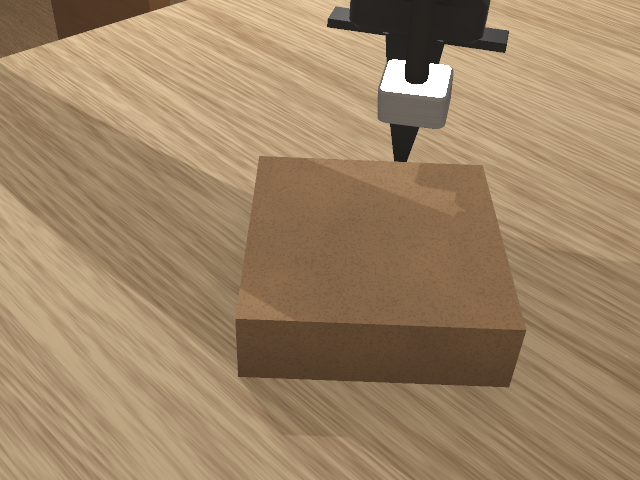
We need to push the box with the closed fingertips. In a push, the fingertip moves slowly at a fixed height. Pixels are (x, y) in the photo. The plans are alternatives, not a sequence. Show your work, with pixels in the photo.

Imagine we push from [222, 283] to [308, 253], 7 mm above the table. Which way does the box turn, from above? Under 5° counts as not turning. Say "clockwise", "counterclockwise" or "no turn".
Center of mass: [372, 260]
Looking along the push, its line passes 41 mm left of the center of mass.
Pushing on the left turns it clockwise.
Answer: clockwise

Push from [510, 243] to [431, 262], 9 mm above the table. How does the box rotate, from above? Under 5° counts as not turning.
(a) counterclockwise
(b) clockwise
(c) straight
Center of mass: [372, 260]
Looking along the push, its line passes 1 mm right of the center of mass.
That leaves almost no lever to turn it.
Answer: c

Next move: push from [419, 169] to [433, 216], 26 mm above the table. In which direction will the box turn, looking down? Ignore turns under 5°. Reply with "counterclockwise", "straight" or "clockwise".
Center of mass: [372, 260]
Looking along the push, its line passes 46 mm left of the center of mass.
Pushing on the left turns it clockwise.
Answer: clockwise
